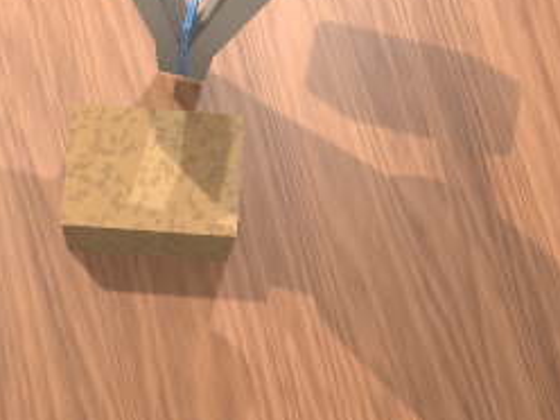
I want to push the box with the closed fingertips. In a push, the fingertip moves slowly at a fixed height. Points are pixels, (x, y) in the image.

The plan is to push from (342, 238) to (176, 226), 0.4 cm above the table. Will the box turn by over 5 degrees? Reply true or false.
true
